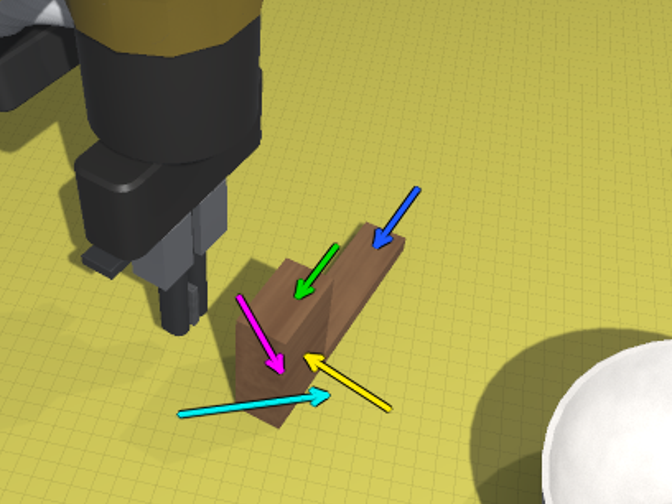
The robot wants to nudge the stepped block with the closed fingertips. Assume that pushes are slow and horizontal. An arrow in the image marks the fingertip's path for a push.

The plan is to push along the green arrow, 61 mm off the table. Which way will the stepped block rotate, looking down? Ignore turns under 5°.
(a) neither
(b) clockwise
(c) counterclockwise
a
